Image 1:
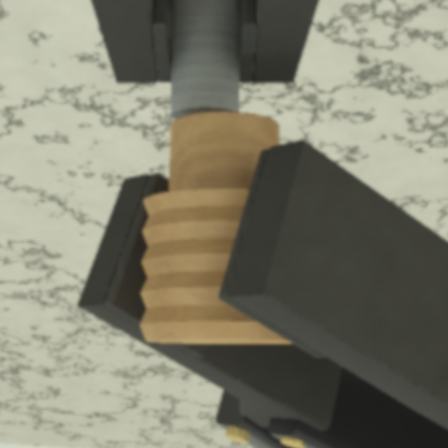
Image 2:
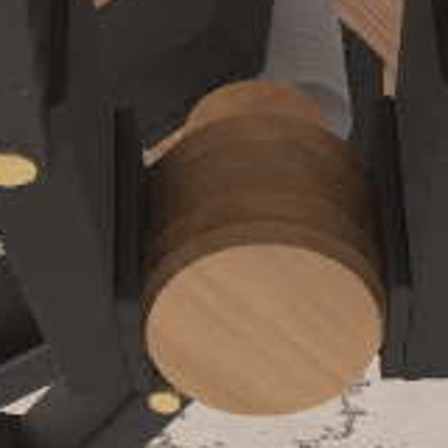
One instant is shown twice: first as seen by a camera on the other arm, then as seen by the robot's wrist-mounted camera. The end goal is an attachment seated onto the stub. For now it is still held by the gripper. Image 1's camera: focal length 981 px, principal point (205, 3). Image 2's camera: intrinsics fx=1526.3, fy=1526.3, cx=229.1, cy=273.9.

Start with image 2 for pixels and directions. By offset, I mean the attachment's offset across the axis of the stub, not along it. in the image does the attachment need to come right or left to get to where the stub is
right
